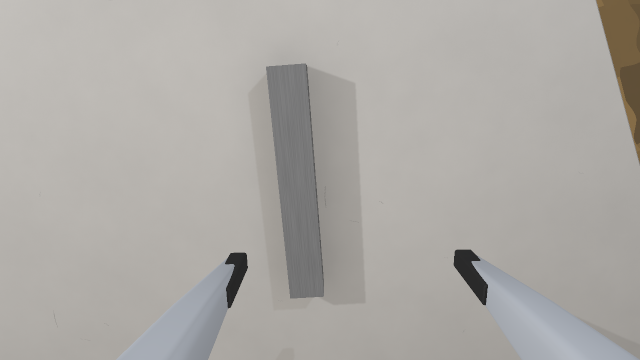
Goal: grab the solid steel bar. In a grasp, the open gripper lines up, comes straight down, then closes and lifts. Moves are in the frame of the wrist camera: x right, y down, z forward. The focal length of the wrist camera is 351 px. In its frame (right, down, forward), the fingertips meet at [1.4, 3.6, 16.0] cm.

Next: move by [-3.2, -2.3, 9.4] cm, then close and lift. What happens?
The fingers miss it, and close on air.
